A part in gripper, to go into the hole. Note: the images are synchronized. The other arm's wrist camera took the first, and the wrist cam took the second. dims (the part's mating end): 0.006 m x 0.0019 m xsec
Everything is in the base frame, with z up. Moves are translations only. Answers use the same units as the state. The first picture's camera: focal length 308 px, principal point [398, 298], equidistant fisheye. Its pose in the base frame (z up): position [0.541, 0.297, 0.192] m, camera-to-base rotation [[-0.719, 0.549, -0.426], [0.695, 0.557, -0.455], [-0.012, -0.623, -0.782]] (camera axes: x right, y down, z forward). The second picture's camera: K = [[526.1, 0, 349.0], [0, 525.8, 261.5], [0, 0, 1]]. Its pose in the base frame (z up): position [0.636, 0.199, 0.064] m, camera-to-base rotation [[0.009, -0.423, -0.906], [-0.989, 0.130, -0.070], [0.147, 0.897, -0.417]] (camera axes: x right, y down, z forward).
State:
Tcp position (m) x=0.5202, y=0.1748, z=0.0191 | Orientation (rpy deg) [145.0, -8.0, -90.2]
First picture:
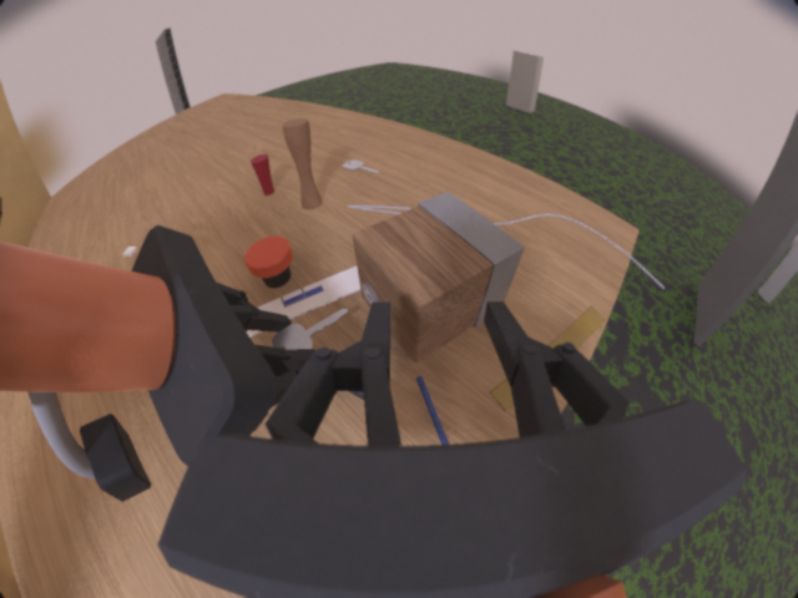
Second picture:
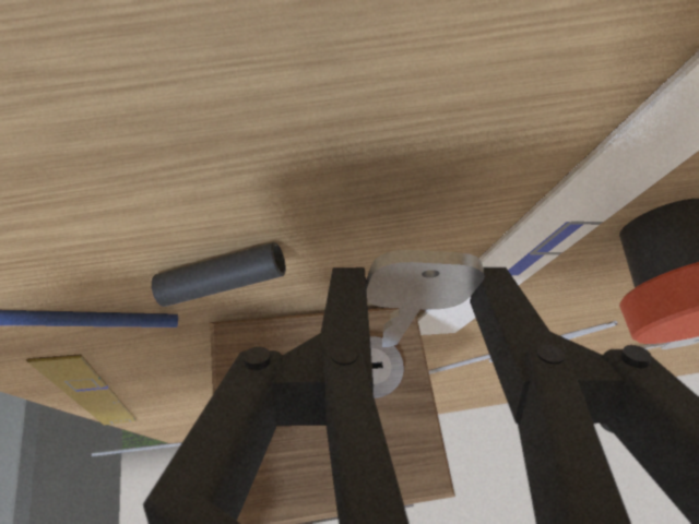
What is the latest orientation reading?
[145.0, -8.0, -90.2]
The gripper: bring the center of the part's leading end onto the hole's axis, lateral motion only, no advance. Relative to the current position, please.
x=0.0000, y=-0.0001, z=0.0019
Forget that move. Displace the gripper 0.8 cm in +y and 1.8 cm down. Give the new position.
x=0.5202, y=0.1828, z=0.0011
